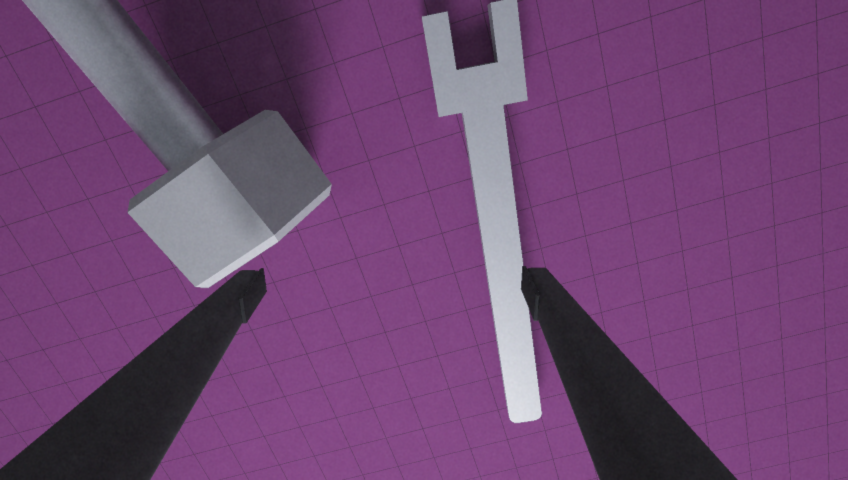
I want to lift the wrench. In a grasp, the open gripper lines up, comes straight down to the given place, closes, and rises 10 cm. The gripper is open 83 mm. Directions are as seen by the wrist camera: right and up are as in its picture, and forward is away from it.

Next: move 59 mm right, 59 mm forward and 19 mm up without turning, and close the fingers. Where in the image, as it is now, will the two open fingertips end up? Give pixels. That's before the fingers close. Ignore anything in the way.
(440, 225) and (627, 224)

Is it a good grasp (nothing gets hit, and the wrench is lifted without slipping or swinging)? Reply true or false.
true
